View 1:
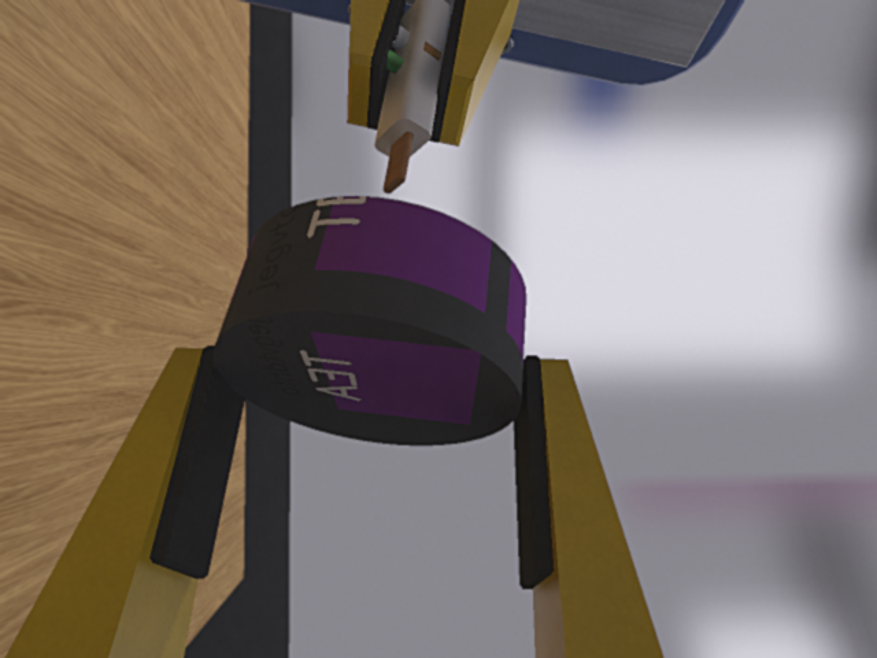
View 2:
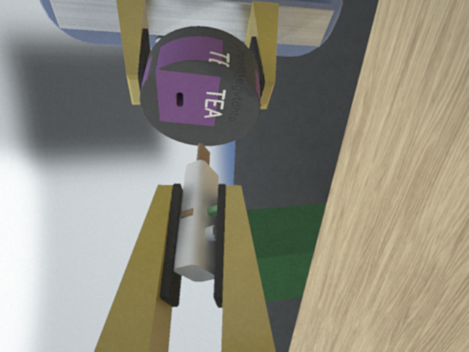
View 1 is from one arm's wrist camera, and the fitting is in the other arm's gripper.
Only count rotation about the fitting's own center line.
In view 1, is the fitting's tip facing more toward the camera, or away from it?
toward
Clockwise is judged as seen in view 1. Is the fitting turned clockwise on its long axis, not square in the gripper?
yes
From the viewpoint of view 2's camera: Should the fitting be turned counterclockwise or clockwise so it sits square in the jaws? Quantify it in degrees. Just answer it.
clockwise, 29°
